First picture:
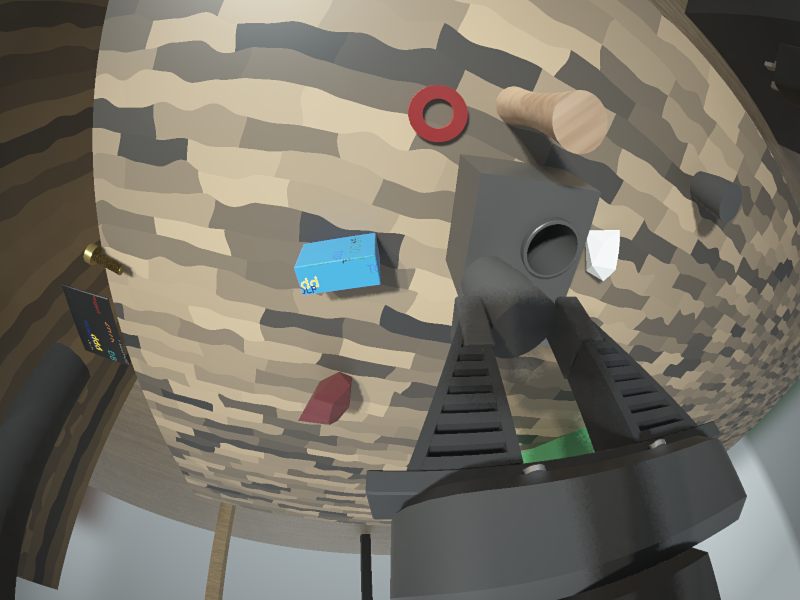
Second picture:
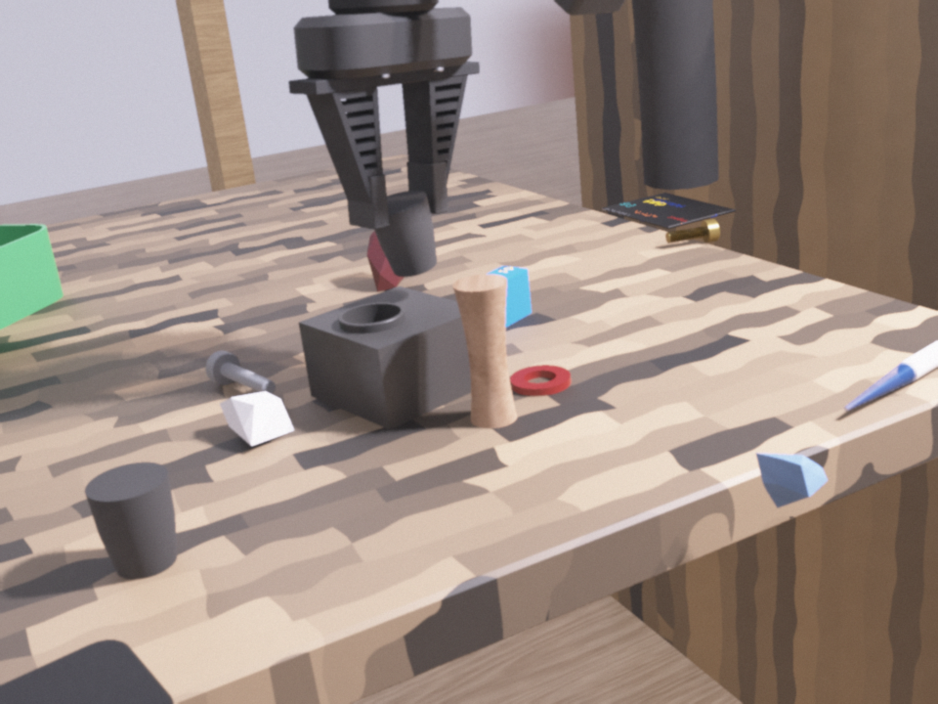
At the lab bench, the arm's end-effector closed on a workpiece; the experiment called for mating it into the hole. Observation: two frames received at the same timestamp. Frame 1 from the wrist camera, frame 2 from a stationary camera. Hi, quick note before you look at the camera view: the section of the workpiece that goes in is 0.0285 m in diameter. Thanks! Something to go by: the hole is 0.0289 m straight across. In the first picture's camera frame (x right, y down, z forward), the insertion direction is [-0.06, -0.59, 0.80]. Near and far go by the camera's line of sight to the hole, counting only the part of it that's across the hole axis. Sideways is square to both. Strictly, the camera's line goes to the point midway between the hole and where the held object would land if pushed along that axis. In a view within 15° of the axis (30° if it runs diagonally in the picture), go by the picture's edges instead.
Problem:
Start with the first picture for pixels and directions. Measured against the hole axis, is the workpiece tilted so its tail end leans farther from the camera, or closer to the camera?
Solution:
Farther
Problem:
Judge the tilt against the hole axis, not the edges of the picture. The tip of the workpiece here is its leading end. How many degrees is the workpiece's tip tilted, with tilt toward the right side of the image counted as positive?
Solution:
-7°
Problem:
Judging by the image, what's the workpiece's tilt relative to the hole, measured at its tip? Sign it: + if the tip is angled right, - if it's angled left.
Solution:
-7°
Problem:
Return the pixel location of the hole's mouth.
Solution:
(553, 250)
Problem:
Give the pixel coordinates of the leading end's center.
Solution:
(484, 278)
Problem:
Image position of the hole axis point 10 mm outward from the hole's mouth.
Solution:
(561, 260)
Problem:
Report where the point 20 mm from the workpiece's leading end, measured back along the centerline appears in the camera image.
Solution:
(505, 305)
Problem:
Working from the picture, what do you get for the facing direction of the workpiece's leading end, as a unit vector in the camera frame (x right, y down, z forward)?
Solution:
[-0.24, -0.59, 0.77]
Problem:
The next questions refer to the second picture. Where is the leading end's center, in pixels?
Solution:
(415, 266)
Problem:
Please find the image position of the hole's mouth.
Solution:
(371, 313)
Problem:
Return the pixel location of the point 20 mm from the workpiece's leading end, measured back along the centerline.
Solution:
(405, 231)
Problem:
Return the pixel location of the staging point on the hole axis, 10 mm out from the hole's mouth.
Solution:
(368, 294)
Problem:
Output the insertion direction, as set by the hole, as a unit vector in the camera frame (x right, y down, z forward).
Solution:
[0.10, 0.93, 0.36]
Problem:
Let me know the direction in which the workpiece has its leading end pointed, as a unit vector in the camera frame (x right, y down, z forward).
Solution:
[0.23, 0.86, 0.46]
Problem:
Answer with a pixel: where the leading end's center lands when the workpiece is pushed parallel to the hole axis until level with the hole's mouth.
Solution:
(418, 288)
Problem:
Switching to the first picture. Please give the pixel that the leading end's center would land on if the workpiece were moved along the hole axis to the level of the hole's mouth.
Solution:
(478, 265)
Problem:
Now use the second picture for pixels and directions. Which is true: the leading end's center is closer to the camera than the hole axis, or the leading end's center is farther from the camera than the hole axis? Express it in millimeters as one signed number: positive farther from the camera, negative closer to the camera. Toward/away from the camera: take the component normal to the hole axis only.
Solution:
30.6
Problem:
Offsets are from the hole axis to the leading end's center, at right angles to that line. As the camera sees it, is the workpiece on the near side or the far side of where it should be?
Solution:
the far side
